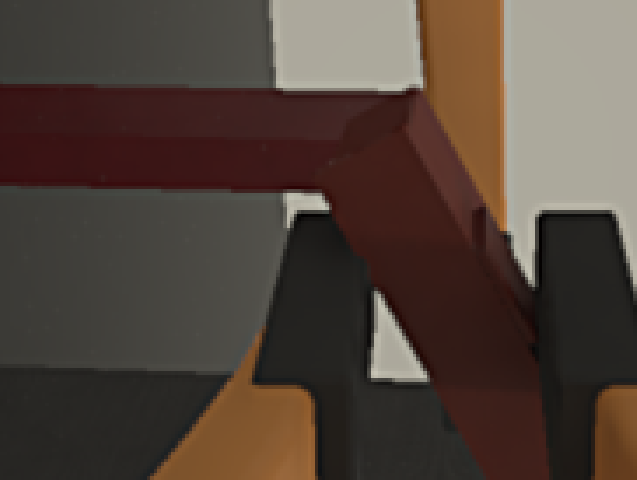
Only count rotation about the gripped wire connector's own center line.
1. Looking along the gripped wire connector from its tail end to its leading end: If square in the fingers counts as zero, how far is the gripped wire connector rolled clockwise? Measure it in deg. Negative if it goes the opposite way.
-29
